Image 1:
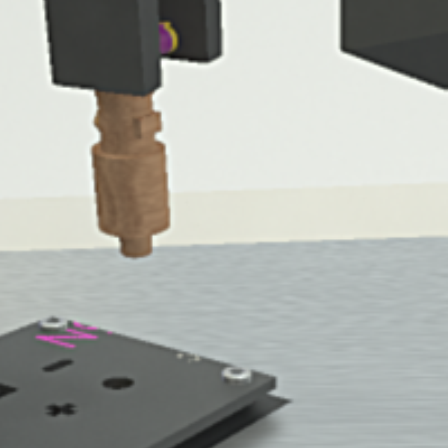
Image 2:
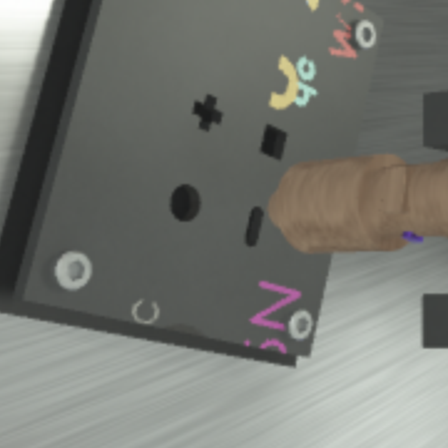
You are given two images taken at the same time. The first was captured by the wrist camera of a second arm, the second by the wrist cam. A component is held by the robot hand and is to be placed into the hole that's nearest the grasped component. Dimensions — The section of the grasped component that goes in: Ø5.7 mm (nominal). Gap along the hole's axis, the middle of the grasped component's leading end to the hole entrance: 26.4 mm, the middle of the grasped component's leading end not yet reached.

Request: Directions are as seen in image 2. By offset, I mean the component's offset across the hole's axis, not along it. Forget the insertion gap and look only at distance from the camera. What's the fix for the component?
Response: Move it away from the camera.
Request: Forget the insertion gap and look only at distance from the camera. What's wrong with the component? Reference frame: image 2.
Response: Too close to the camera.
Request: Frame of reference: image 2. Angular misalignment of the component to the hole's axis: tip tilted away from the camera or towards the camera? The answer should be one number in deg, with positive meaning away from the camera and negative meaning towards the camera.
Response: 0
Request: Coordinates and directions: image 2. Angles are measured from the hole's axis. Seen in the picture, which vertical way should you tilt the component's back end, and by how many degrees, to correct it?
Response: Down, 6°
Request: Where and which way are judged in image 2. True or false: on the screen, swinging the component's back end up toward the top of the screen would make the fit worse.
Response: True
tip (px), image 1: (136, 252)
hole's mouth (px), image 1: (118, 383)
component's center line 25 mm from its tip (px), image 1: (126, 117)
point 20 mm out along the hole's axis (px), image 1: (114, 282)
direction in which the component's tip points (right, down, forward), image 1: [-0.04, 0.89, 0.45]
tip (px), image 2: (282, 209)
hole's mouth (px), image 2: (185, 203)
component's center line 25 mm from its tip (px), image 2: (423, 200)
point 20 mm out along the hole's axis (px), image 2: (274, 209)
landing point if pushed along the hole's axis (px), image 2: (160, 200)
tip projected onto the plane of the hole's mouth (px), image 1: (140, 387)
